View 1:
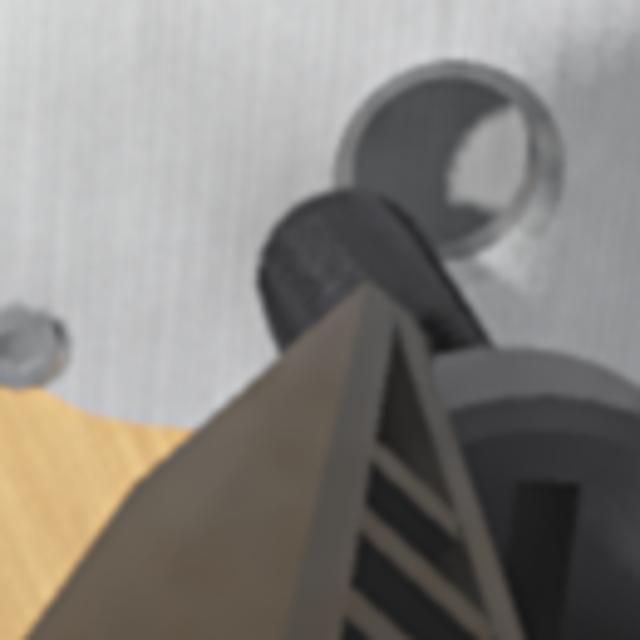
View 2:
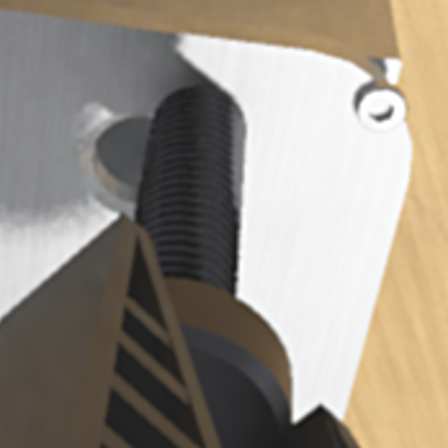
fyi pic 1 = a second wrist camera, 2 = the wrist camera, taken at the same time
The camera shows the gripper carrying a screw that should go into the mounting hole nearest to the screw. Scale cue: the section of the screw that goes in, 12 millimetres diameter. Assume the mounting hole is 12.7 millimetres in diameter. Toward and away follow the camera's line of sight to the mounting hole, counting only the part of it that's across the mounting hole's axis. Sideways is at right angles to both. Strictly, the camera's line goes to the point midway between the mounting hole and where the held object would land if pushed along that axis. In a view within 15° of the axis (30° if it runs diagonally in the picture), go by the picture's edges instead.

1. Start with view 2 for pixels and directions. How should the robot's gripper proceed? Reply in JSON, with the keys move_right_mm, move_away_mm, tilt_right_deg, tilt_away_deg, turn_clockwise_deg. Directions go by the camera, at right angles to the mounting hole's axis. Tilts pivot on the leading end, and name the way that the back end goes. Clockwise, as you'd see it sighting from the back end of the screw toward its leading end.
{"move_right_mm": -6.4, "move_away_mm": 6.8, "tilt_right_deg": 0, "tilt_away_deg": 0, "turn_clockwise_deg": 0}
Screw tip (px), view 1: [342, 271]
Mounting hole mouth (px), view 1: [449, 176]
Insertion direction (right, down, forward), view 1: [-0.12, -0.37, 0.92]
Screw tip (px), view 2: [198, 126]
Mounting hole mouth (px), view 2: [140, 166]
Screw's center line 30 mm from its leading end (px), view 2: [182, 258]
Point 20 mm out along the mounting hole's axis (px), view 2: [125, 250]
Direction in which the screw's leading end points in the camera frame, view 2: [0.12, -0.58, 0.80]
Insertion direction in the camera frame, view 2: [0.12, -0.58, 0.81]
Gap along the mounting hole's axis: 0.2 mm
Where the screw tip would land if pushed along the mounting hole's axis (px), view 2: [198, 125]
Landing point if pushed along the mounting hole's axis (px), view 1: [342, 270]
